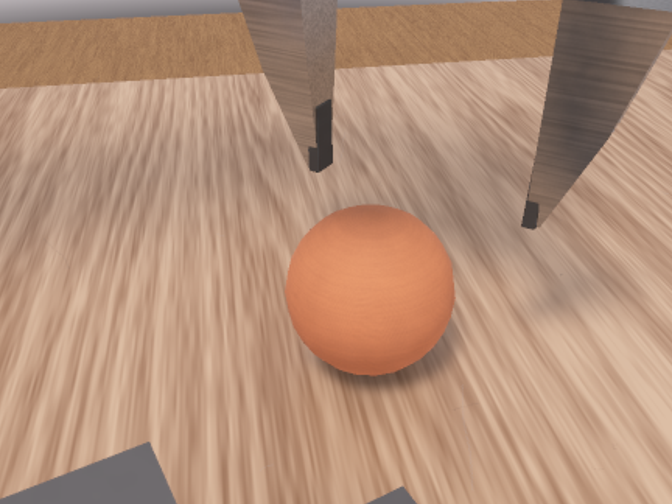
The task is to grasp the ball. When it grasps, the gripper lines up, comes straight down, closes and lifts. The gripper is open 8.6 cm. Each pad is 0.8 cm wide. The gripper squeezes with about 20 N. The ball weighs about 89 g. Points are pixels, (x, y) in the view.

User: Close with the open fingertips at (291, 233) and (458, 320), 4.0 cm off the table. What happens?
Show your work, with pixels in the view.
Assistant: Way in: clear.
The fingers overlap it by 2.5 cm from their tips.
Width at the pads: 6.2 cm
Once gripped, the pads press on it about 10° from head-on.
Weight: about 89 g
Center of mass: (370, 290), 0.0 cm horizontally from the middle of where it's gripped
The pads can hold that.
Answer: It's held firmly, and lifts cleanly.
